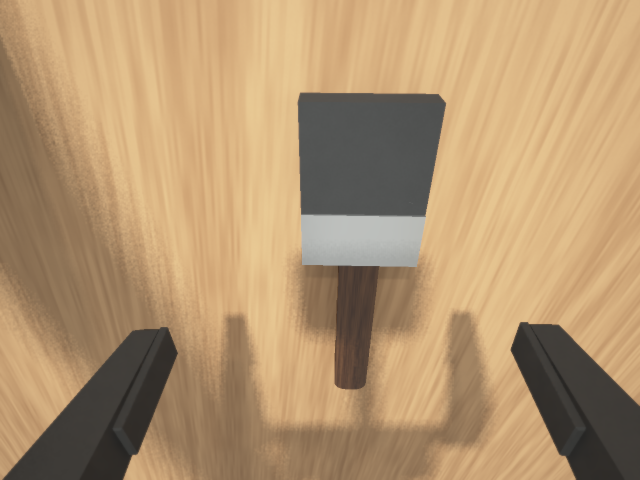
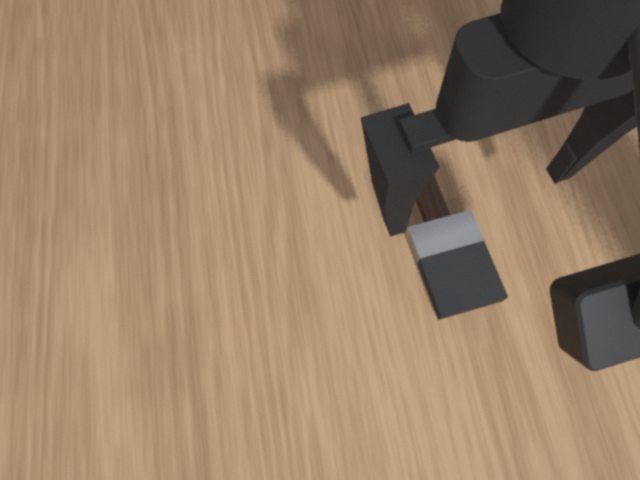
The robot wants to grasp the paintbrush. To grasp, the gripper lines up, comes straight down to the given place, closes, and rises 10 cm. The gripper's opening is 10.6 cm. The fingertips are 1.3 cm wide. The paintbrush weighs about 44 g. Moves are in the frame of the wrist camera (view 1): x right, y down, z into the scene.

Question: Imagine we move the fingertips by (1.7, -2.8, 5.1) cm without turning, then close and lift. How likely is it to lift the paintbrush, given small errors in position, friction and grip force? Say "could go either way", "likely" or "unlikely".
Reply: likely

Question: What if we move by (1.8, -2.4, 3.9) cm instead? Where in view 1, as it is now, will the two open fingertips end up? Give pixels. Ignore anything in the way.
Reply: (250, 258) and (509, 252)
